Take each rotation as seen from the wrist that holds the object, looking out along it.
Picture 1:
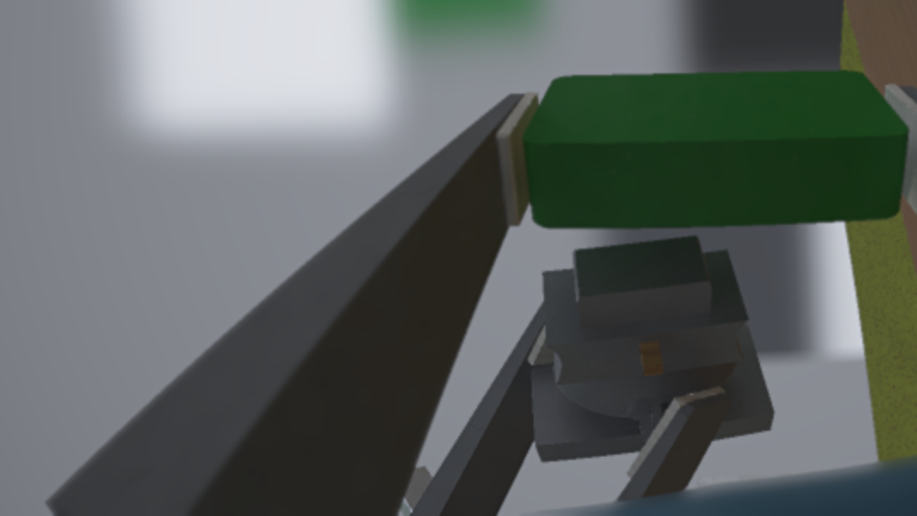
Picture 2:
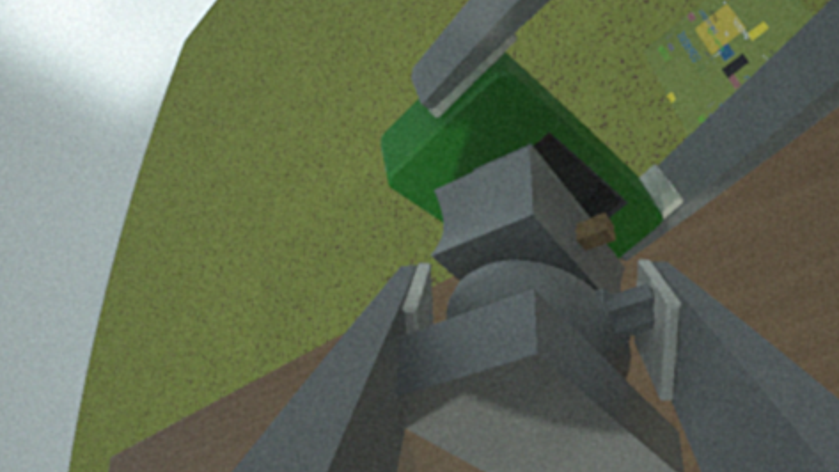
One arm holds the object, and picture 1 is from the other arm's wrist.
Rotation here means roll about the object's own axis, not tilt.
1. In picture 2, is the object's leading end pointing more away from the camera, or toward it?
Away
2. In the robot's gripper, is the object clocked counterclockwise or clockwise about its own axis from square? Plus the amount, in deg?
Counterclockwise, 31°
